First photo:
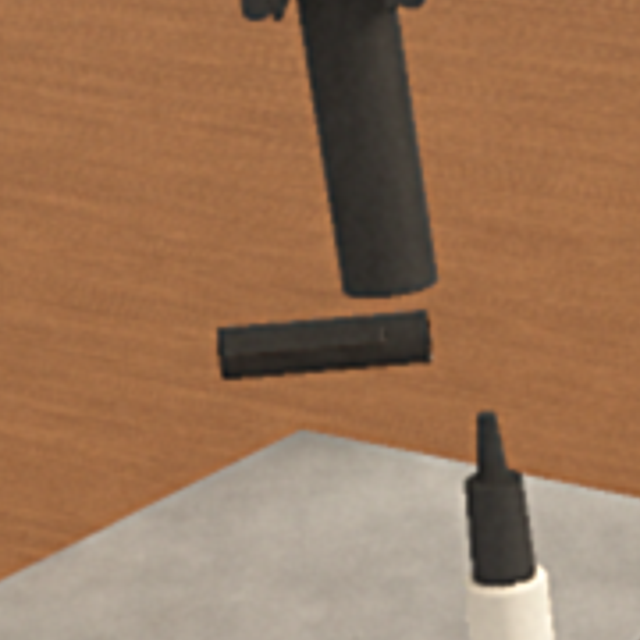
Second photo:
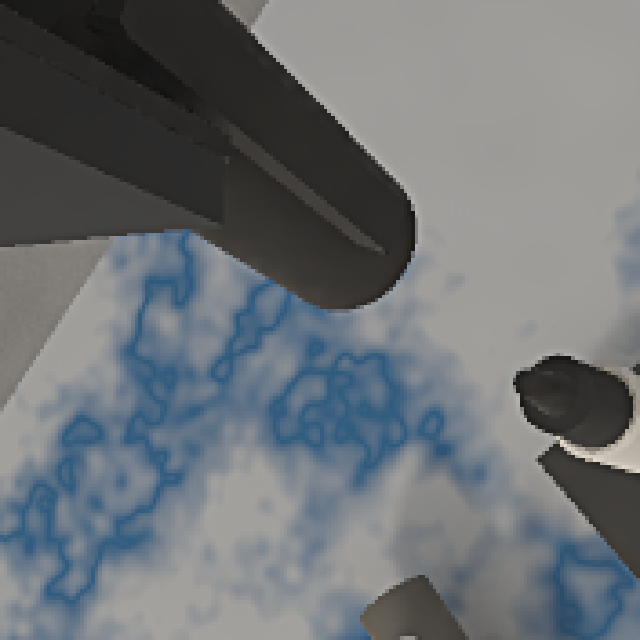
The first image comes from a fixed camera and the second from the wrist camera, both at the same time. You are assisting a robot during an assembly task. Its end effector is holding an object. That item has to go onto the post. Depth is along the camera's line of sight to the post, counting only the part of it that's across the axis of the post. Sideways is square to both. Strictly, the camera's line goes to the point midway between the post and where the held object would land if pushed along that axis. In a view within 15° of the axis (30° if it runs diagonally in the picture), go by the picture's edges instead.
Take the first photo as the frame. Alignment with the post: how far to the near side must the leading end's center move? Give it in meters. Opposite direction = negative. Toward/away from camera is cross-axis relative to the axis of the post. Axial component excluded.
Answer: -0.0073
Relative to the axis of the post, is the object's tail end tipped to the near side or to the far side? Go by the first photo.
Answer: Far side
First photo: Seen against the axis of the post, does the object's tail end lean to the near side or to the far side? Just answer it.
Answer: Far side
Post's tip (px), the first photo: [486, 414]
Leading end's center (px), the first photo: [390, 287]
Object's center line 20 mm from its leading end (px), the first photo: [365, 123]
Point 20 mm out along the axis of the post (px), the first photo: [468, 261]
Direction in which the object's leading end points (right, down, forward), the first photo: [0.12, 0.91, 0.39]
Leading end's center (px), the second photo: [346, 238]
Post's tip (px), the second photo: [526, 382]
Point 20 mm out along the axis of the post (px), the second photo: [440, 348]
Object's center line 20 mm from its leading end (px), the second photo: [235, 150]
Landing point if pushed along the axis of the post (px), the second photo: [444, 288]
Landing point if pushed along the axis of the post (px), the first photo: [410, 443]
